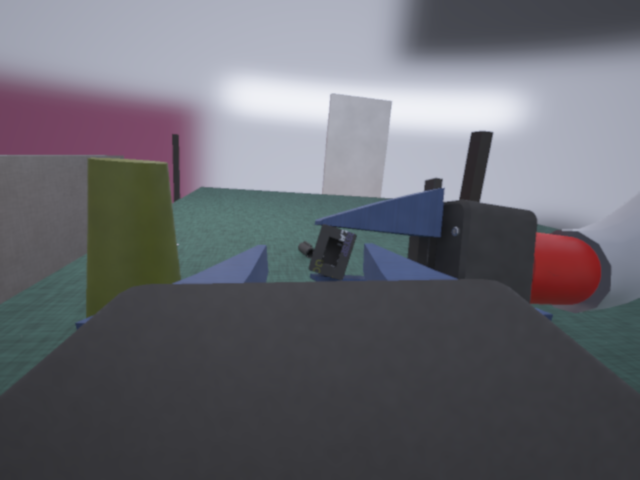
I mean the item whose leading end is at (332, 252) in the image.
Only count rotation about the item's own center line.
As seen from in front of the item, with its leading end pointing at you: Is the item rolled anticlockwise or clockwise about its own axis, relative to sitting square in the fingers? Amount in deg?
clockwise, 12°
